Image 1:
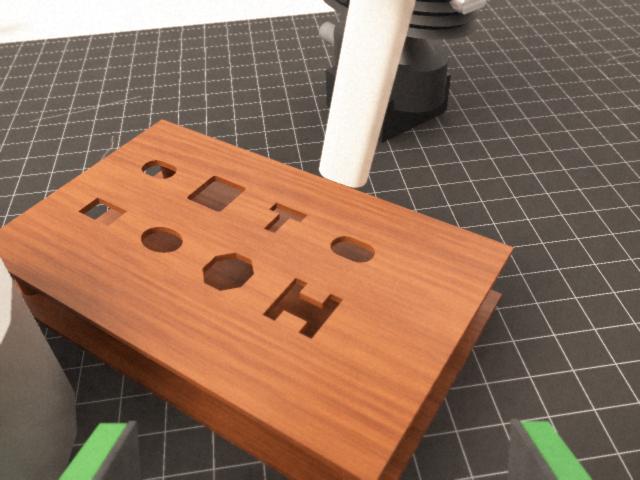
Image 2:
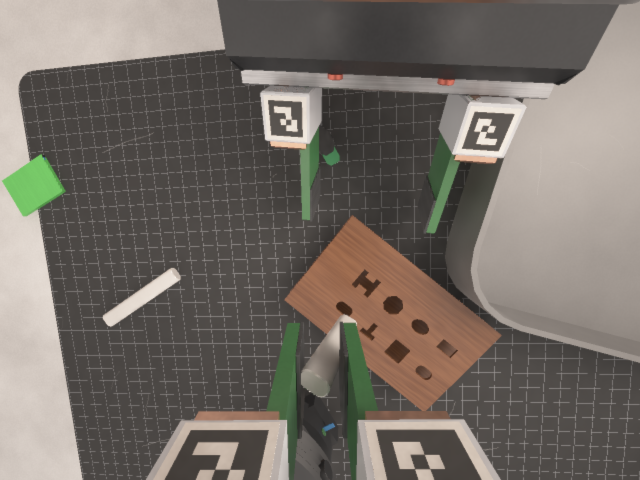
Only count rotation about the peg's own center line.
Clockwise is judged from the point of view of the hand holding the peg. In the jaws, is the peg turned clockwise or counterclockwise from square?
Clockwise

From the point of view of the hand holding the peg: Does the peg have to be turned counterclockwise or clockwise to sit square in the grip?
Counterclockwise

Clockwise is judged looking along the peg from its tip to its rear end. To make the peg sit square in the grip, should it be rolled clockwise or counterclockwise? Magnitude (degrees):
Clockwise, 27°

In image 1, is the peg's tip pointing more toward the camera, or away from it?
Away
